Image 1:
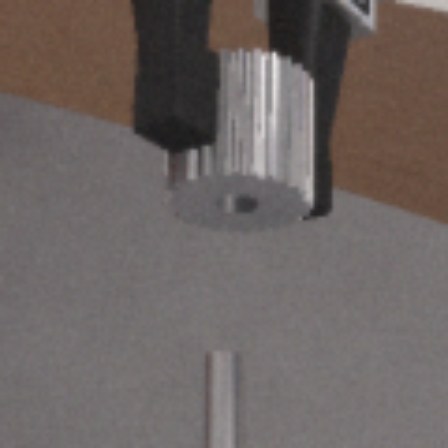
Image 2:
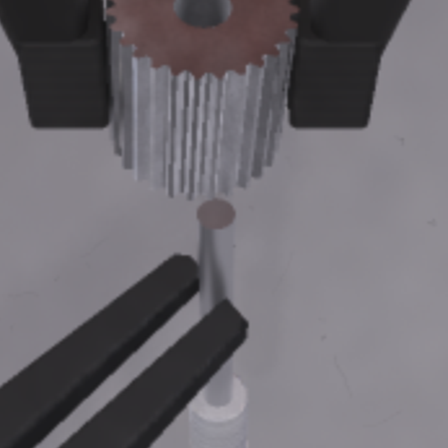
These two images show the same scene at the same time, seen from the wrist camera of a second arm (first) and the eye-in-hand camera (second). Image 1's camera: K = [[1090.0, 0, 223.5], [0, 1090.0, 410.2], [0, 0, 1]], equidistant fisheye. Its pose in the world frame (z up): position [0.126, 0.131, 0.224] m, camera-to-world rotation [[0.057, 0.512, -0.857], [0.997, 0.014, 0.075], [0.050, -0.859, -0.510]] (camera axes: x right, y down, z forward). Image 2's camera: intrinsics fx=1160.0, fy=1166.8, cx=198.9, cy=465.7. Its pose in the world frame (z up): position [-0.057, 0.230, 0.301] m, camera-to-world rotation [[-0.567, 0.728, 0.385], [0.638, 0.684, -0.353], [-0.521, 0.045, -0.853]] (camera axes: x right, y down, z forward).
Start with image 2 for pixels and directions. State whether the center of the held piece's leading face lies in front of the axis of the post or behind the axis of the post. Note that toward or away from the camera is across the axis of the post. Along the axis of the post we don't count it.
in front

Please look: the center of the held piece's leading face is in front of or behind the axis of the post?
in front

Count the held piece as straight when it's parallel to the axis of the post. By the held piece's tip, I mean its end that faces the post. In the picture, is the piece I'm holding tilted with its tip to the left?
Yes

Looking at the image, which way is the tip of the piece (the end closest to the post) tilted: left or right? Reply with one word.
left
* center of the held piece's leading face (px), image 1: (237, 204)
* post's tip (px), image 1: (224, 355)
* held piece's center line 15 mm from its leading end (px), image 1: (240, 117)
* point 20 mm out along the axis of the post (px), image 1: (224, 230)
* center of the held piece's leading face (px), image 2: (195, 132)
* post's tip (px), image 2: (215, 214)
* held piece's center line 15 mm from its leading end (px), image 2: (200, 45)
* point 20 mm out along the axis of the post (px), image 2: (214, 120)
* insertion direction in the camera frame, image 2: [0.02, 0.44, 0.90]
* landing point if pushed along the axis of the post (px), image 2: (198, 237)
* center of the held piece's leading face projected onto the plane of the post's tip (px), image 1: (238, 348)
